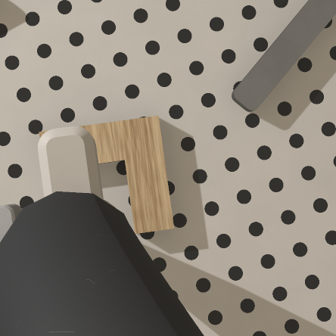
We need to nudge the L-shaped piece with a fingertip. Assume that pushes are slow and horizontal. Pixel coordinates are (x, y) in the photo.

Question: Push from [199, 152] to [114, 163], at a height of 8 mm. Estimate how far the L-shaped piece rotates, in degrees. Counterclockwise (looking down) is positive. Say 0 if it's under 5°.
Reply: 0
